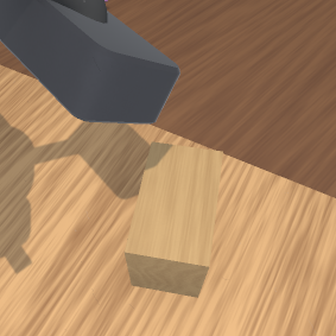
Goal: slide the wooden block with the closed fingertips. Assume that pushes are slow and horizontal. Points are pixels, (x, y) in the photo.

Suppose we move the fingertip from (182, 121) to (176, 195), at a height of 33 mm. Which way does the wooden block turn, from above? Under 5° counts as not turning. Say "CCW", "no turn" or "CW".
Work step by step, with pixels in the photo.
In the photo, it goes mostly down.
The center of mass is at (175, 221).
The push's line passes through the center of mass.
Pushing down, through the center of mass, slides it with almost no turn.
Answer: no turn
